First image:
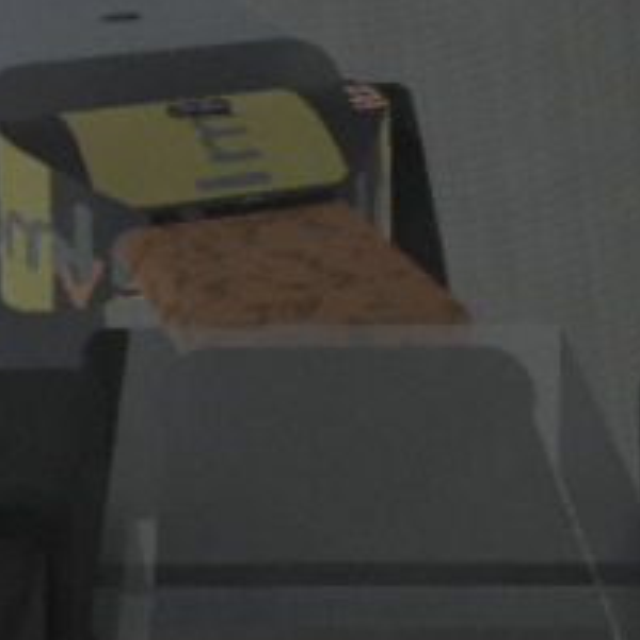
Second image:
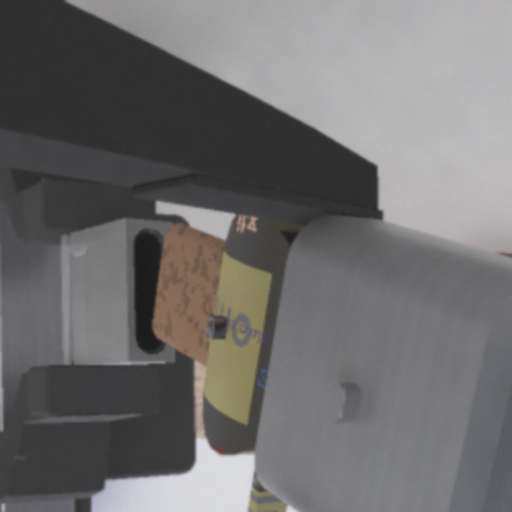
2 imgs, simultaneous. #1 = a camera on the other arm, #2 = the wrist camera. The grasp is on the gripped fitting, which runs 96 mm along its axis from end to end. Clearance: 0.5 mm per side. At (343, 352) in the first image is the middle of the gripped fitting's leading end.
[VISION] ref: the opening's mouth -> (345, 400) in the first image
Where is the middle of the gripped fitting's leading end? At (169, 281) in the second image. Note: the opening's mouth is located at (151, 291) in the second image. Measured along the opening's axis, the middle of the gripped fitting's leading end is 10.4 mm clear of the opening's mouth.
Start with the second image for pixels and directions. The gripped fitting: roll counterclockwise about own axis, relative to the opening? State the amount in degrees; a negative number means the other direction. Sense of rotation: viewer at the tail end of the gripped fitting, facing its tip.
0
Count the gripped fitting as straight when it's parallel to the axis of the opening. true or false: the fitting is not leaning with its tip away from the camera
false
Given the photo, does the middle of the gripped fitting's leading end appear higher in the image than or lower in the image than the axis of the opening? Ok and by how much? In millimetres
1 mm higher
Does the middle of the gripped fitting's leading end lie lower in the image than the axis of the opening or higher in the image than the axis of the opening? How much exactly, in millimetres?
1 mm higher
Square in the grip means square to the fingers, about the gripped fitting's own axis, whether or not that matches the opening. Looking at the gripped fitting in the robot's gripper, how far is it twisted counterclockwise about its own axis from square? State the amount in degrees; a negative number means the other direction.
0
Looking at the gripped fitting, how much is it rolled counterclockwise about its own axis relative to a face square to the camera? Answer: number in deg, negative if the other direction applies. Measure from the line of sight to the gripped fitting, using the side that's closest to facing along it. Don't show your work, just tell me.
+20
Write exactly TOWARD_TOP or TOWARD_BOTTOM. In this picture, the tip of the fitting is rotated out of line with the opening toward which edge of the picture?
TOWARD_TOP
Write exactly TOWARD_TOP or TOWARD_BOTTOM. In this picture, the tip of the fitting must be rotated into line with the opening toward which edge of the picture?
TOWARD_BOTTOM
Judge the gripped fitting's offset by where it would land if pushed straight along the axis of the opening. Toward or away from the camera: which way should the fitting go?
Away from the camera
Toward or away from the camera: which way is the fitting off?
Toward the camera
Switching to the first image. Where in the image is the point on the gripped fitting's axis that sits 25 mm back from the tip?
(221, 215)
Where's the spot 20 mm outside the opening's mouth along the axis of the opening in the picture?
(322, 246)
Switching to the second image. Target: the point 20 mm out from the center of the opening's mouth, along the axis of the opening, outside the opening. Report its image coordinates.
(217, 280)
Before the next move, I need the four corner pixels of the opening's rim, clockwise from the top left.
(136, 231), (163, 233), (165, 349), (138, 349)
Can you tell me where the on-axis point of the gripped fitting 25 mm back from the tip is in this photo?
(252, 322)
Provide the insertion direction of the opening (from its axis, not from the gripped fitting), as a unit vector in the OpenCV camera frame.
[-0.60, -0.01, 0.80]
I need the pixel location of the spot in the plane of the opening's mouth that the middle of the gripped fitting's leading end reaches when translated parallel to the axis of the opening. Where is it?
(136, 286)
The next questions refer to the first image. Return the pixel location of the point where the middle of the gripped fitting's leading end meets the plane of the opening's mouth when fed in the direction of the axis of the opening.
(357, 445)
